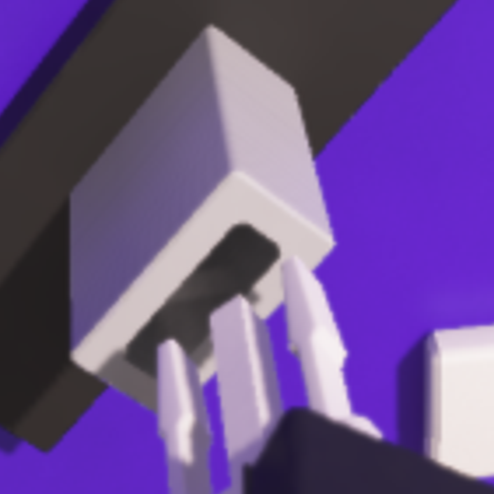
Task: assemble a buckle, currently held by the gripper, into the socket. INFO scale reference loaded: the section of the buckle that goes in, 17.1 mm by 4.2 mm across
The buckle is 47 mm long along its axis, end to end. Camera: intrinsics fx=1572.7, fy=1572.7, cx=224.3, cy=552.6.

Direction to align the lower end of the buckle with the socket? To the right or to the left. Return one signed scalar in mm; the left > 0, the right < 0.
3.3
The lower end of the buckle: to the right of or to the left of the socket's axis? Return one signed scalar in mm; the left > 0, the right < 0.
-3.3
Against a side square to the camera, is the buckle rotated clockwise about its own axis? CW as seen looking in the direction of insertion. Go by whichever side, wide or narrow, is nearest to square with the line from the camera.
no
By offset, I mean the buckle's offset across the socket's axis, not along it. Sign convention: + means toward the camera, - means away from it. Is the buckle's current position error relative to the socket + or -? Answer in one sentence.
The error is +.
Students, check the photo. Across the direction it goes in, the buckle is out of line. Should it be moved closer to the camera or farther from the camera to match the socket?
Farther
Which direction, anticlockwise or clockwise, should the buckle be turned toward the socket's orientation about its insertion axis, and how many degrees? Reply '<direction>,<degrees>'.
anticlockwise,14
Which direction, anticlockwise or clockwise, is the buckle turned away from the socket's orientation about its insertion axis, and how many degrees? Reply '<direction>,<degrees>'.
clockwise,14
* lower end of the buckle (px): [238, 317]
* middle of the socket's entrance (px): [200, 303]
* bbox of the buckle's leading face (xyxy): [156, 254, 321, 378]
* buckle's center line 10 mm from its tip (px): [247, 380]
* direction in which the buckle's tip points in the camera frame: [-0.08, -0.64, 0.76]
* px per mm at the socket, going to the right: 10.5
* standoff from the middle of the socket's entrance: 7.9 mm
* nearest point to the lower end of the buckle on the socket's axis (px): [205, 349]
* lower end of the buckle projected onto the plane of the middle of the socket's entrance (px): [231, 273]
